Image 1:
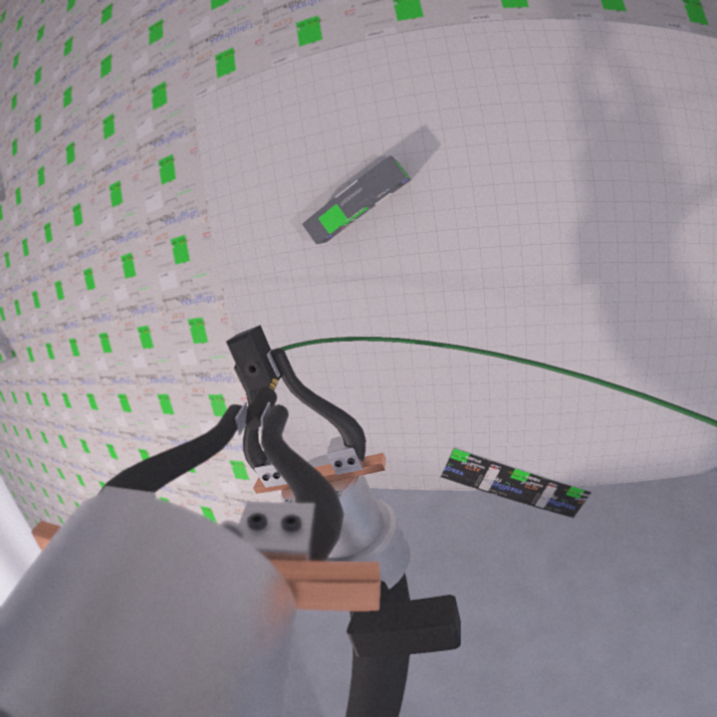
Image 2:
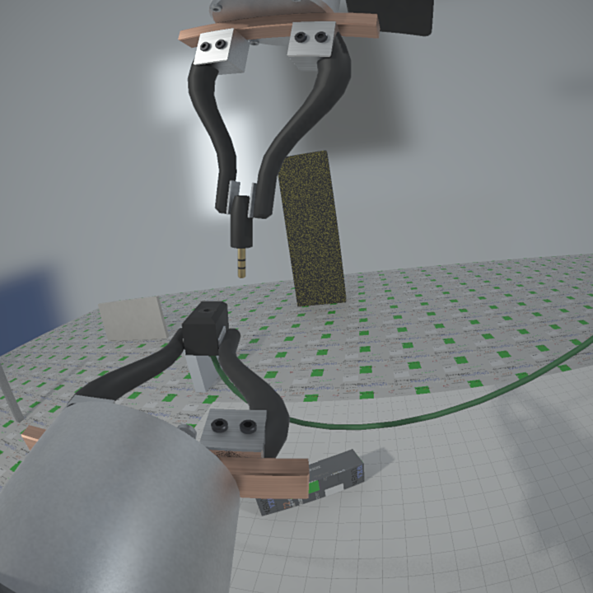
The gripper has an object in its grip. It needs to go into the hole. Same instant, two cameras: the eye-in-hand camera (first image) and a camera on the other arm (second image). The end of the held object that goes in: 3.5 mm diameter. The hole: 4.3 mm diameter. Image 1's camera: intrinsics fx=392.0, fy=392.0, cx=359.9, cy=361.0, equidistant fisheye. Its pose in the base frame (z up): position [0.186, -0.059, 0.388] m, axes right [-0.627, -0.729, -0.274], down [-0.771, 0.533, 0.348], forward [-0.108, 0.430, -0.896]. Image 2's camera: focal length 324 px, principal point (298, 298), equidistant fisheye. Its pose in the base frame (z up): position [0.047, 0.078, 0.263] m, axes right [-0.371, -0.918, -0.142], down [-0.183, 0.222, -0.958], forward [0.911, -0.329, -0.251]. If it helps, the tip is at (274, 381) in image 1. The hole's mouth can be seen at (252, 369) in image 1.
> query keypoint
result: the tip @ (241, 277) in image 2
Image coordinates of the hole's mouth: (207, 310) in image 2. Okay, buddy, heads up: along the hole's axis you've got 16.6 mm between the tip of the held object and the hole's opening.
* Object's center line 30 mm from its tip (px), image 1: (256, 415)
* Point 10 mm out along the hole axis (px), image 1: (244, 376)
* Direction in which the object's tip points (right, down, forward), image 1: [0.06, -0.42, 0.91]
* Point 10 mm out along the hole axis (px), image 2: (206, 289)
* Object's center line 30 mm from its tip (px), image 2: (241, 208)
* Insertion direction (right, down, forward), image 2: [0.00, 0.96, 0.27]
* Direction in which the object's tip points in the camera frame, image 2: [-0.05, 0.93, 0.37]
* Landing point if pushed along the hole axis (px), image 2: (243, 313)
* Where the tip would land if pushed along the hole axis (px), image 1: (285, 369)
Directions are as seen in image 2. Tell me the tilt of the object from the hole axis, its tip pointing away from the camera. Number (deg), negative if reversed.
7
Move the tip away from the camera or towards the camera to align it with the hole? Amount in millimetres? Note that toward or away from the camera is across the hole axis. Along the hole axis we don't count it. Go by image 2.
Away, 9 mm
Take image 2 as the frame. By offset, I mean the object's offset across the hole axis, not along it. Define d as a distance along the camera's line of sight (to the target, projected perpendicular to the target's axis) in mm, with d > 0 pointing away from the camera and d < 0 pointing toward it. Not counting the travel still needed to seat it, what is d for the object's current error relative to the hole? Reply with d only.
-9
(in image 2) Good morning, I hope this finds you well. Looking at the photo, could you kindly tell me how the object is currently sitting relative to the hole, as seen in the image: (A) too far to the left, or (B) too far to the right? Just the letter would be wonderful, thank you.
B
